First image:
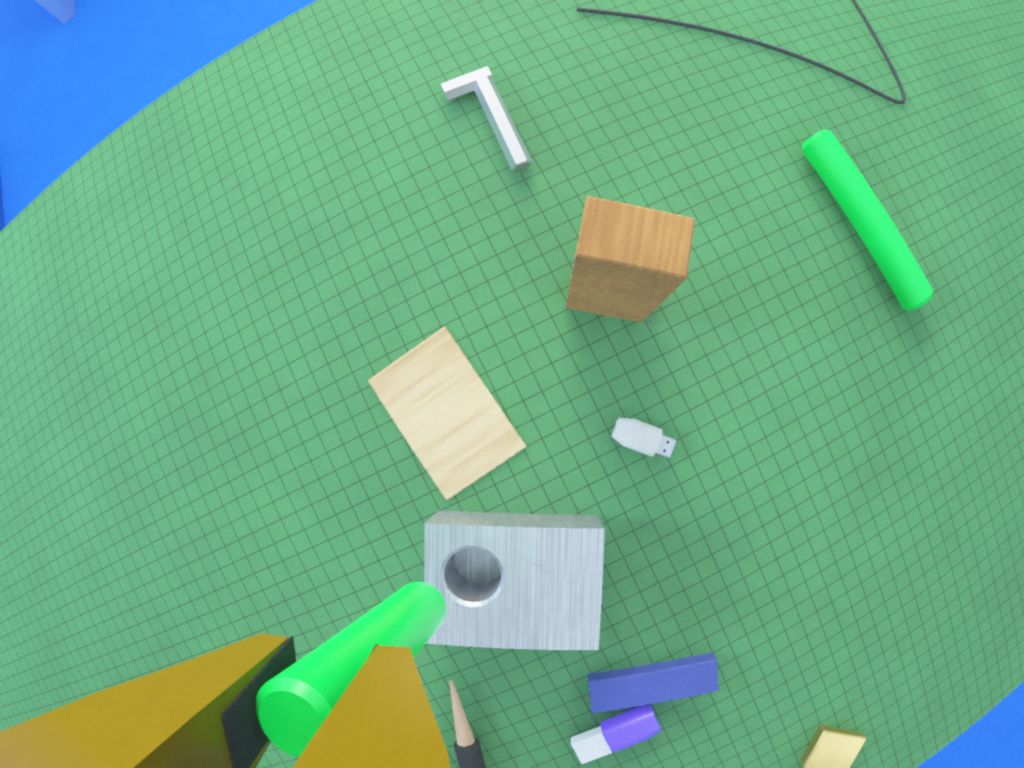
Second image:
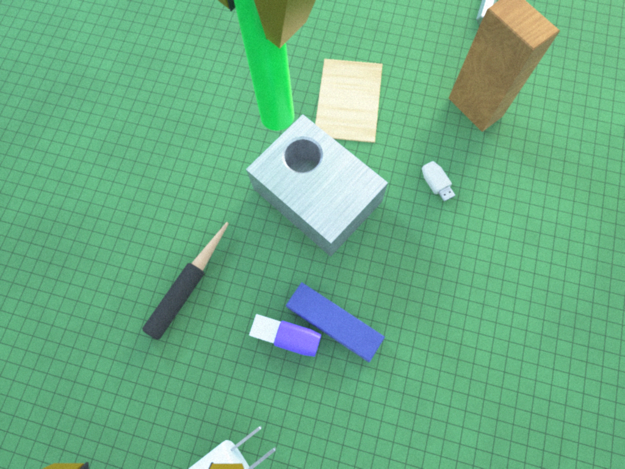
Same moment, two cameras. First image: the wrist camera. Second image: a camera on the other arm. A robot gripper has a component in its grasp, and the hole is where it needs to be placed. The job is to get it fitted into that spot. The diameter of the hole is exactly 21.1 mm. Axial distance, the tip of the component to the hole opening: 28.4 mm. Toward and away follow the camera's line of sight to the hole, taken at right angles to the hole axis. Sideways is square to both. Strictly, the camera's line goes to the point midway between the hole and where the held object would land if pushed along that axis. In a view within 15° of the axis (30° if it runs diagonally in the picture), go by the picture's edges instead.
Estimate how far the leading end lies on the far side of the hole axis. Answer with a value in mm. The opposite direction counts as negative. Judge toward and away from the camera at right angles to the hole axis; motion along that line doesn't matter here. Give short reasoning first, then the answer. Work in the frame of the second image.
The second image: leading end at [277, 118], hole at [302, 154]
The first image: leading end at [421, 606], hole at [472, 576]
Let g be the gap along the axis, d the offset away from the second image's camera, and s the offset to the right in the second image
s ≈ -10.3 mm
In the second image it looks 19.6 mm out along the axis: 0.45 g + 0.89 d + 0.04 s = 19.6
In the first image it looks -10.7 mm across the axis (right is positive): -0.96 d + 0.28 s = -10.7
Solving: g = 28.4 mm, d = 8.1 mm
So: 8.1

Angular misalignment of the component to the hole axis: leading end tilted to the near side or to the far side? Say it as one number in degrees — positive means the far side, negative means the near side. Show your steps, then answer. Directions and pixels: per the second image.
If it were straight, the component would be seen about 31° from end-on
It's seen about 37° from end-on
Its tail end leans 37 - 31 = 6° to the far side, so its leading end points to the near side
So: -6

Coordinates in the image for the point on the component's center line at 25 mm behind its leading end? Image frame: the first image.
[398, 628]

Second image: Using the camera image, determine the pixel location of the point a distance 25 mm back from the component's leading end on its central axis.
[272, 86]

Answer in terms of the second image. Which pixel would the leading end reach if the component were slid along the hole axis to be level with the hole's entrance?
[282, 144]

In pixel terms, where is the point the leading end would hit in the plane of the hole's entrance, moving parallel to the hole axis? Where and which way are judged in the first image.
[437, 582]
